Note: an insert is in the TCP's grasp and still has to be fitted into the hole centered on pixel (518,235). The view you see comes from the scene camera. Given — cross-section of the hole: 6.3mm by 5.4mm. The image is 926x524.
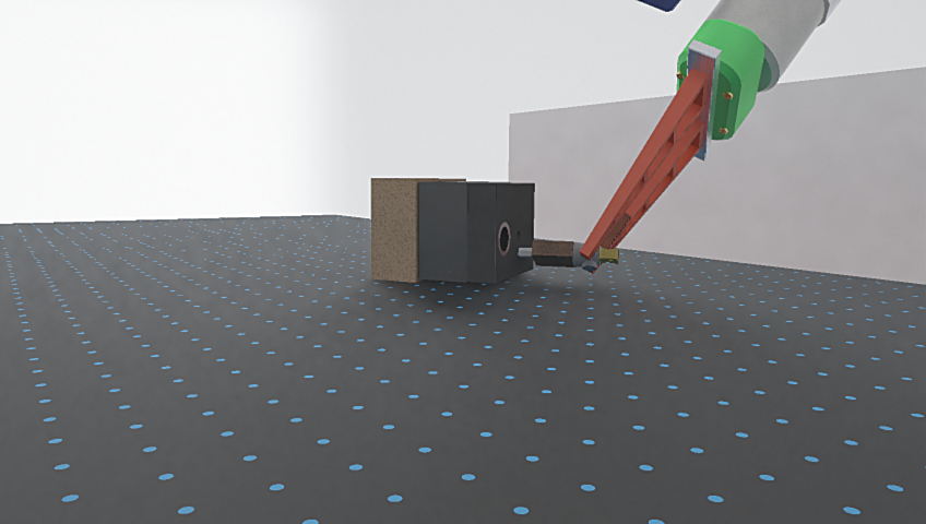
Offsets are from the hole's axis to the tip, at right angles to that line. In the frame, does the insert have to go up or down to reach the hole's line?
It has to go up in the frame.

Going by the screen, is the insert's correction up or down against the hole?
The correction is up on the screen.

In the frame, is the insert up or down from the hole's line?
It's down from the line in the frame.

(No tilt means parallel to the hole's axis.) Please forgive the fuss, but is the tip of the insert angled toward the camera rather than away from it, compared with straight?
Yes

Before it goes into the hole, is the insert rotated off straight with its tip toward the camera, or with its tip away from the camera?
It's rotated with its tip toward the camera.
